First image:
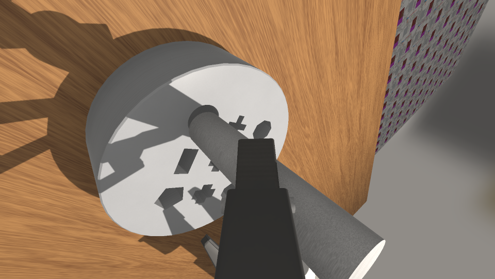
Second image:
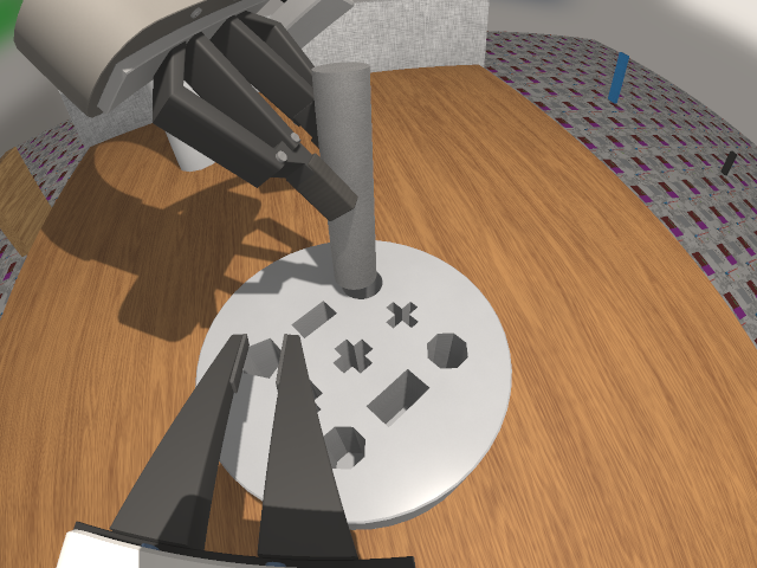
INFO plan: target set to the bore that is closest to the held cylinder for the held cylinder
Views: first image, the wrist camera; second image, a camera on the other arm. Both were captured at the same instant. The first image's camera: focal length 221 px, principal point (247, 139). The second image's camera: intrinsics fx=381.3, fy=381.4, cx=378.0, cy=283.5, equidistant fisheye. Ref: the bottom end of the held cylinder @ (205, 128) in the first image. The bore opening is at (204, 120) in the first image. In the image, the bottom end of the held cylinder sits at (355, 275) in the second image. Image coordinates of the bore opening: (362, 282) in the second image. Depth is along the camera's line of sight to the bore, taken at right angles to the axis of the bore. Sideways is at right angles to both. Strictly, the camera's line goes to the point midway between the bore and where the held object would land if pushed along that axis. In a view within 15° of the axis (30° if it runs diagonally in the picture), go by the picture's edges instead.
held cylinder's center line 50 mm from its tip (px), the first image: (244, 163)
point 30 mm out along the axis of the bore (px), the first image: (225, 142)
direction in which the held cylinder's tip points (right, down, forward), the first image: [-0.57, -0.43, 0.70]
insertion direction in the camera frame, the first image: [-0.58, -0.53, 0.61]
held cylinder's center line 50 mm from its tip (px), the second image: (349, 203)
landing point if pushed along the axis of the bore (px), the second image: (356, 283)
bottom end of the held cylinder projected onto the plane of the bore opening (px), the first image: (200, 123)
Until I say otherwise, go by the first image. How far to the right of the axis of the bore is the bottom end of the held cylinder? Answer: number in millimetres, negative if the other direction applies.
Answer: -3.3
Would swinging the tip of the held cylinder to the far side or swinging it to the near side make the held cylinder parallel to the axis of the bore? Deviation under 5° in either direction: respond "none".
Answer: near side
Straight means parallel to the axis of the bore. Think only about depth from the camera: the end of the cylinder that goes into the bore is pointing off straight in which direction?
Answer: Away from the camera
